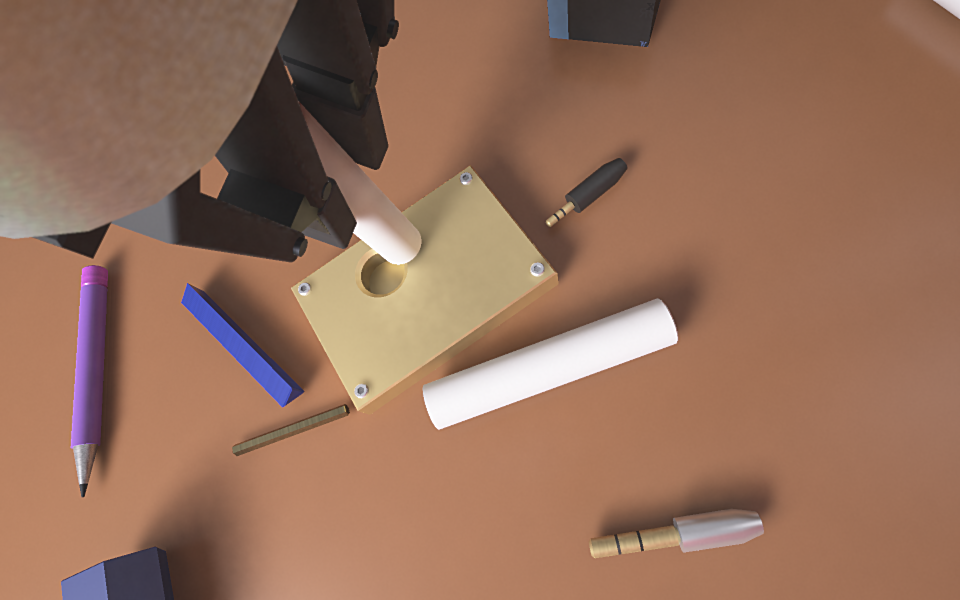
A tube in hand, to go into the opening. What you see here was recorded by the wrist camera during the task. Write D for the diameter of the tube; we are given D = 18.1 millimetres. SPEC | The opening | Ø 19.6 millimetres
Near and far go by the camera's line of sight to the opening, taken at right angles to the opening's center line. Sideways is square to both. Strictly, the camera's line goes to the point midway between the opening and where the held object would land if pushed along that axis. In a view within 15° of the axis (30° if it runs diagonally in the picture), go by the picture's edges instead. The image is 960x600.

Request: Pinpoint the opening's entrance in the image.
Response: (381, 271)

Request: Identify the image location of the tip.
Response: (401, 244)

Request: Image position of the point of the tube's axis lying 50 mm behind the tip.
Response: (341, 187)

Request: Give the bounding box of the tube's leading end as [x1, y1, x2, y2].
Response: [381, 224, 421, 264]

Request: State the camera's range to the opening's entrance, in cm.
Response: 22.3 cm

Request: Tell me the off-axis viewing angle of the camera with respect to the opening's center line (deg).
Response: 31°

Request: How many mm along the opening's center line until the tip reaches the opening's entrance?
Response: 2.4 mm

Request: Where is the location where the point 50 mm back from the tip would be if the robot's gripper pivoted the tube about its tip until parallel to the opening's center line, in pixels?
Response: (352, 180)

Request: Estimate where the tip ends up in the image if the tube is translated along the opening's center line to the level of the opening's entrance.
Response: (403, 246)

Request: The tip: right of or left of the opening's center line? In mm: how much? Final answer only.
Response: Right, 13.9 mm

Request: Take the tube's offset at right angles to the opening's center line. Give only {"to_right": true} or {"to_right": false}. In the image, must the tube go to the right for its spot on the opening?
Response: {"to_right": false}

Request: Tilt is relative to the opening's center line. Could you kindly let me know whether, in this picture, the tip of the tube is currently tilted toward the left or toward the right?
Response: The tip is tilted toward the right.

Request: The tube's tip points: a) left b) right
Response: b

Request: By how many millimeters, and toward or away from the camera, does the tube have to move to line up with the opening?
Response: 2.4 mm toward the camera.

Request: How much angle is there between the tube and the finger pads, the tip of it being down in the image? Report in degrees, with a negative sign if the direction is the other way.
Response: 0

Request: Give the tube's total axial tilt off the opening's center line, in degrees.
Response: 5°
